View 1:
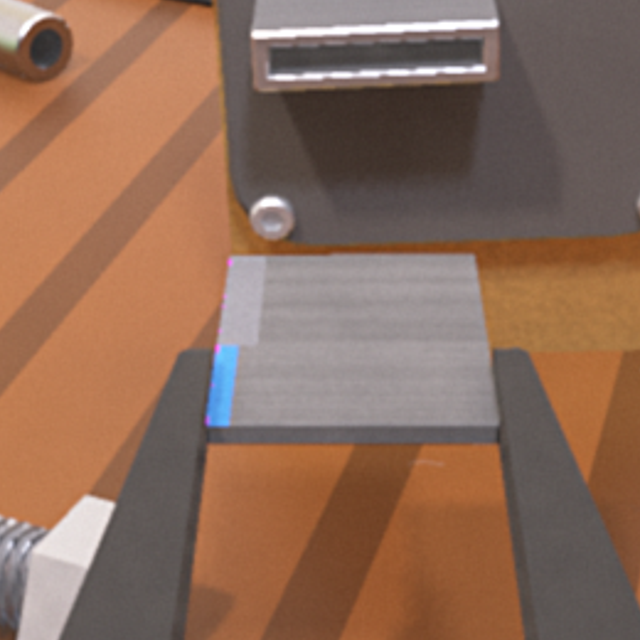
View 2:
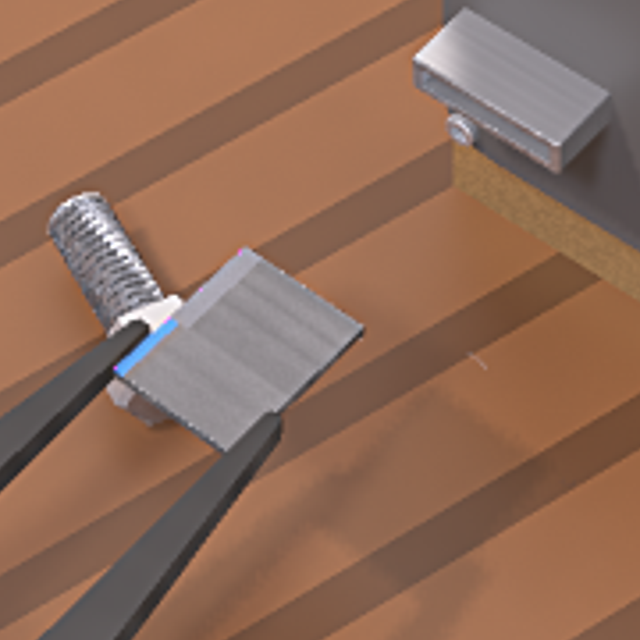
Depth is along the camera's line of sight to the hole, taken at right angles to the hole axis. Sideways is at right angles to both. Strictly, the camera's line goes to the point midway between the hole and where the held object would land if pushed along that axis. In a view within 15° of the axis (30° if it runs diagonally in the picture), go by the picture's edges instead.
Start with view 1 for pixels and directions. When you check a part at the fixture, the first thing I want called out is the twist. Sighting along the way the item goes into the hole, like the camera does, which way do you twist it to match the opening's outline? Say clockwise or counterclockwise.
counterclockwise

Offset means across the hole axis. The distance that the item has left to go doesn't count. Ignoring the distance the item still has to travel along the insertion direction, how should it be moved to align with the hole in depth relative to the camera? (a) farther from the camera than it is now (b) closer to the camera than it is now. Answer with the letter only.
b

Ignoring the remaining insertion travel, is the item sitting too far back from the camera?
Yes.

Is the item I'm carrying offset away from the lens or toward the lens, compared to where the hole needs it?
It's offset away from the lens.

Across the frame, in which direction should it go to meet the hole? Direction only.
right

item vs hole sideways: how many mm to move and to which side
3.1 mm, right

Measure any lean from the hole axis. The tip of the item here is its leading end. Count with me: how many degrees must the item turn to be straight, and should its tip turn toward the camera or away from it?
2 degrees, toward the camera.

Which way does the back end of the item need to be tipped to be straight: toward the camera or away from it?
The back end needs to be tipped away from the camera.

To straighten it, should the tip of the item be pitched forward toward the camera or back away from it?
The tip should be pitched forward toward the camera.
